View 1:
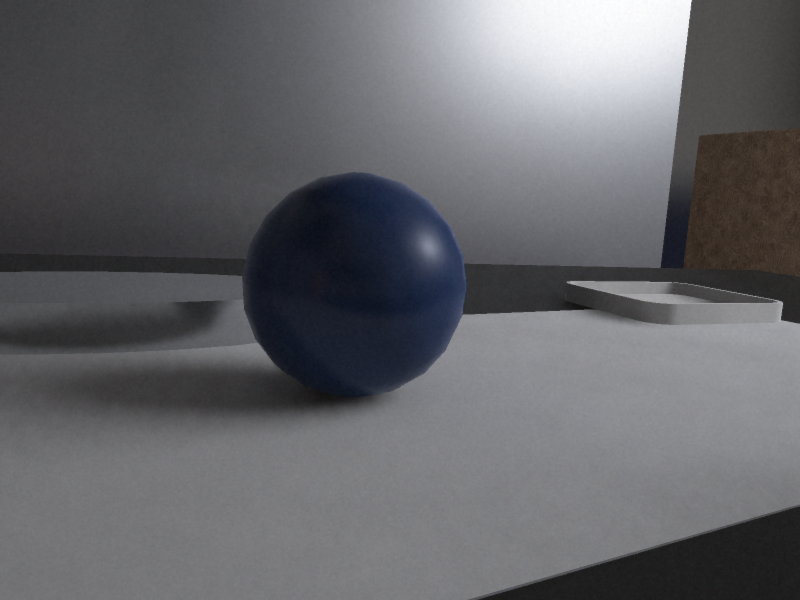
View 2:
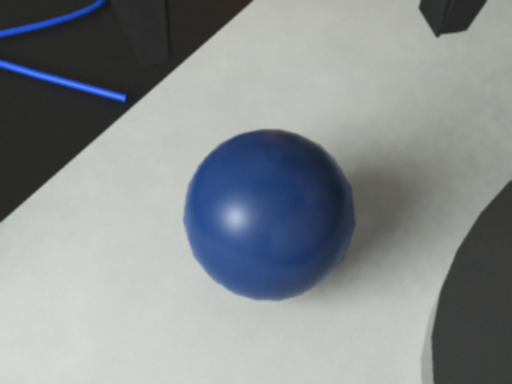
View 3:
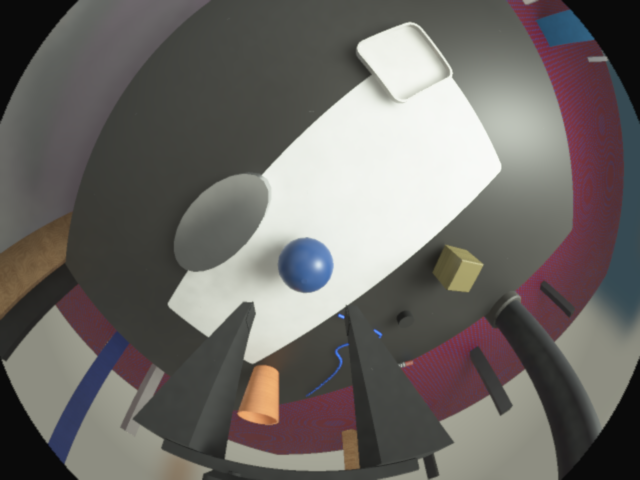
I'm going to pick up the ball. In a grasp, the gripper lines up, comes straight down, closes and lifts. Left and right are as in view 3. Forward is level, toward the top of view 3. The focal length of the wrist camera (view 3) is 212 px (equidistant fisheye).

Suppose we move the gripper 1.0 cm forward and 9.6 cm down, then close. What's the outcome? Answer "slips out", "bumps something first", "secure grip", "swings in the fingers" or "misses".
slips out

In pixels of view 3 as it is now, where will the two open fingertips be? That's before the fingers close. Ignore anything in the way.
(276, 239) and (335, 241)
